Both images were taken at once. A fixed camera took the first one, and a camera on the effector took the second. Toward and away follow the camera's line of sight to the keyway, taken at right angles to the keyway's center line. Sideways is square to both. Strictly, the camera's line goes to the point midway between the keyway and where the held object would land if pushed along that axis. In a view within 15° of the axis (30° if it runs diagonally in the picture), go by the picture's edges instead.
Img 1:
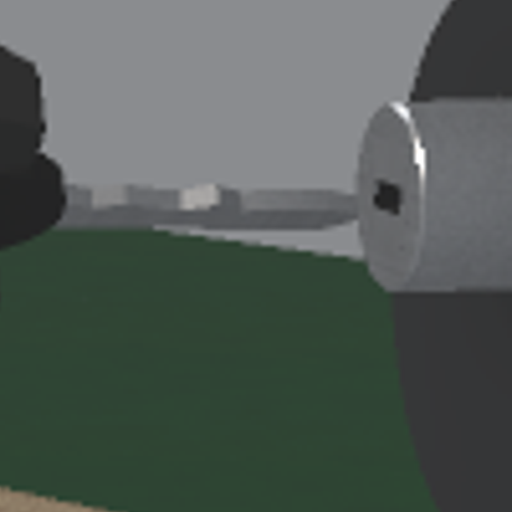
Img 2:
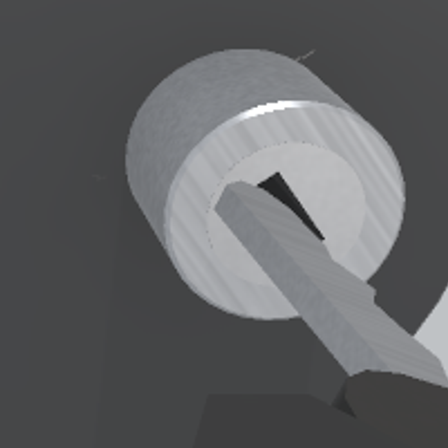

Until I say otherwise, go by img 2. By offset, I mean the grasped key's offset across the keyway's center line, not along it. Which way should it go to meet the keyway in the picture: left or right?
Right
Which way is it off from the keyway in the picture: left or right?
Left
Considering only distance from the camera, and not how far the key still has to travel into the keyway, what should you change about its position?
Move it farther from the camera
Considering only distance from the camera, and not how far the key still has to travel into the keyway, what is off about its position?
It is too close to the camera
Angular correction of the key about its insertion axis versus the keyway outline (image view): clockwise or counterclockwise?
clockwise
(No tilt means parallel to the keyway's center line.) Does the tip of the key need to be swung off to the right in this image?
Yes.
